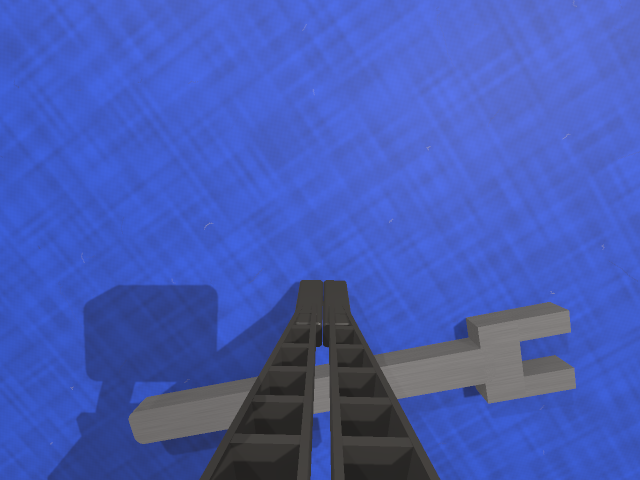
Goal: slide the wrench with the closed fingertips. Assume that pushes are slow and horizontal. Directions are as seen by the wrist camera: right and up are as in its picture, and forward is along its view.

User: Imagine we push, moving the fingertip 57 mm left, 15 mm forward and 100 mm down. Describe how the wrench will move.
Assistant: It slides, and turns counterclockwise by about 25° (seen from above).

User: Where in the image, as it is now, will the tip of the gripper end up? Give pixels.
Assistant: (212, 477)

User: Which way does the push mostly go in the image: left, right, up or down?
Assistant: down

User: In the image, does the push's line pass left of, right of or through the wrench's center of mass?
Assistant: Left of it

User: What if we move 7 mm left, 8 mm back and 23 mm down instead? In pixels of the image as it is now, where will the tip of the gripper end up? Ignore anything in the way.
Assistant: (308, 345)

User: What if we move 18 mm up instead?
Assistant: (323, 250)

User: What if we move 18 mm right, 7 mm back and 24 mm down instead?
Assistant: (365, 347)
